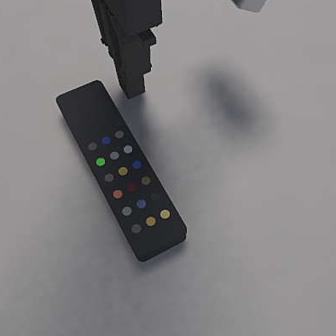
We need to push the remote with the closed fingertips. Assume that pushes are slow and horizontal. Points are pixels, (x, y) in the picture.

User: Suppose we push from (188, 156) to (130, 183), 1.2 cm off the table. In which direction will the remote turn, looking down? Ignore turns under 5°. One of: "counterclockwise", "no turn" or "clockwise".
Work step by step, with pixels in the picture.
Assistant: In the picture, it goes mostly left.
The center of mass is at (118, 164).
The push's line passes below the center of mass.
Pushing left, below the center of mass, turns it clockwise.
Answer: clockwise
